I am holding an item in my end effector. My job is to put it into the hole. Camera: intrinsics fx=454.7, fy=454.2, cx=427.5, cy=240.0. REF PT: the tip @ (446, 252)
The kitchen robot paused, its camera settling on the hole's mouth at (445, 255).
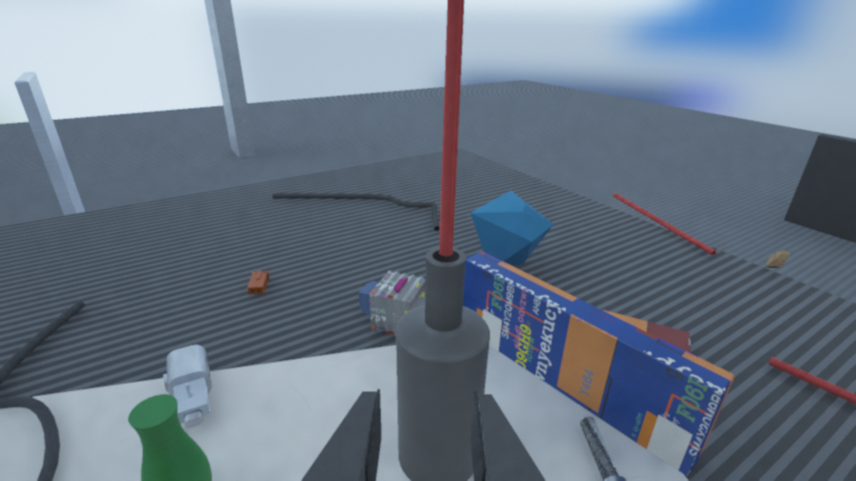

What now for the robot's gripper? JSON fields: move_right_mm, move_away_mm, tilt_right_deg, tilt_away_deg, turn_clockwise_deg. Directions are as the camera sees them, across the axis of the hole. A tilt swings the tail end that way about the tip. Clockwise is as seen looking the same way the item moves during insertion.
{"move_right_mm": 0.0, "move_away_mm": 0.0, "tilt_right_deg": 0, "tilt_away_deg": 0, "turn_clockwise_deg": 0}
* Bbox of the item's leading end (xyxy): [439, 249, 452, 256]
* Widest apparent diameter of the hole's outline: 28 px
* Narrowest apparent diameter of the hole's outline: 13 px
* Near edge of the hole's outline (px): (445, 262)
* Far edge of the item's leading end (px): (446, 249)
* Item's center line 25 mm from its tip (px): (448, 192)
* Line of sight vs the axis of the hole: 61°
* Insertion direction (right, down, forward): [-0.02, 0.89, 0.45]
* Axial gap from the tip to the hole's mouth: 1.4 mm
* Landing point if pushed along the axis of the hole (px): (445, 255)
